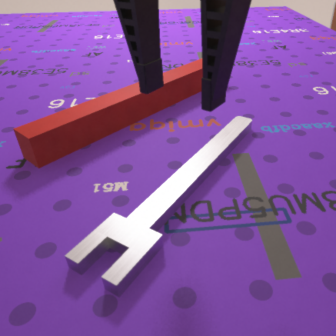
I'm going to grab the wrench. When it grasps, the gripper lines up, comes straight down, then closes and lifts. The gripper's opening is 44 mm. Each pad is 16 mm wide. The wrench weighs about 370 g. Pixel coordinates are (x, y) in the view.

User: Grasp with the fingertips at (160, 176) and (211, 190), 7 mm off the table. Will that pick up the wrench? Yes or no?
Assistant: Yes
